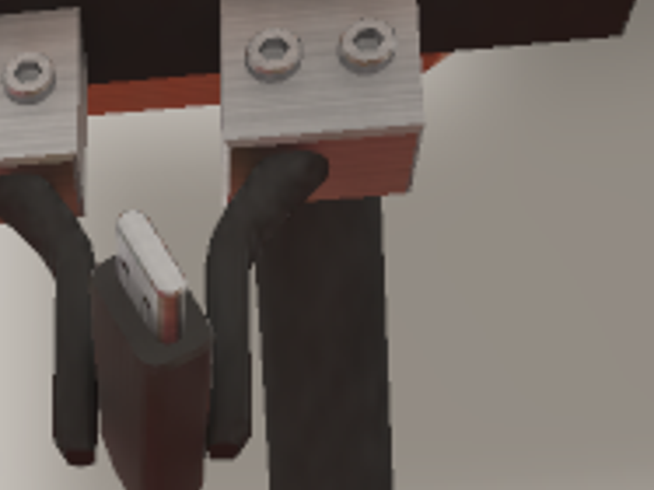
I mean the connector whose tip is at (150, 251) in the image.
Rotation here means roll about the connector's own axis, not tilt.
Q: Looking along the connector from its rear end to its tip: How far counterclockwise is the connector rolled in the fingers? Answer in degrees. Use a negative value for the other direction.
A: -27
